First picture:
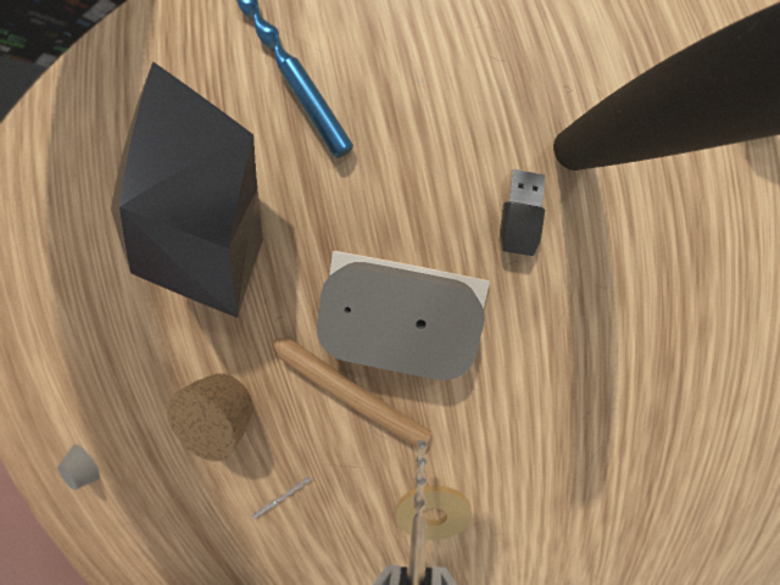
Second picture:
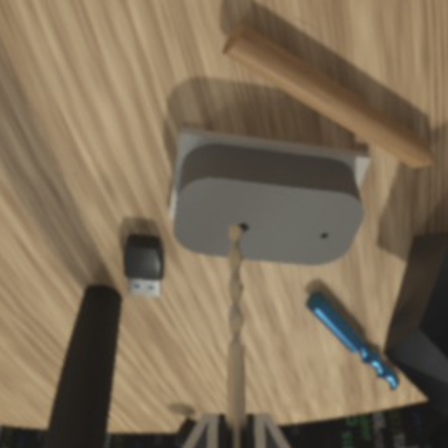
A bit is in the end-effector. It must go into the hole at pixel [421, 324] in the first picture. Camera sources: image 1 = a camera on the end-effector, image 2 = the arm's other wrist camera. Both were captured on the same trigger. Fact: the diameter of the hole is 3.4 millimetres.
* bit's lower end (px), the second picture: (236, 227)
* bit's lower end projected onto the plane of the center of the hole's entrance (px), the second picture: (236, 154)
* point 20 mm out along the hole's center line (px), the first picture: (419, 346)
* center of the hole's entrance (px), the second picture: (243, 227)
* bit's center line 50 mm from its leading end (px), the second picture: (236, 443)
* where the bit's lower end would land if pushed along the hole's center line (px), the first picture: (424, 400)
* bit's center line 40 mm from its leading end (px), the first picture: (417, 552)
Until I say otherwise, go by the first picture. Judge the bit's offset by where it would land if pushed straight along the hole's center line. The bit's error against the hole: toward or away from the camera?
Away
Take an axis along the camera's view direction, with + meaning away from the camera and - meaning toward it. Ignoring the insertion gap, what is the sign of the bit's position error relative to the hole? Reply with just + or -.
+
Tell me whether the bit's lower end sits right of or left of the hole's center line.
right
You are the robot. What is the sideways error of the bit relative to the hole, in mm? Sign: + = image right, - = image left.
+2.2 mm
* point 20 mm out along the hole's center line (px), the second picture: (243, 281)
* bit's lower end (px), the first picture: (422, 442)
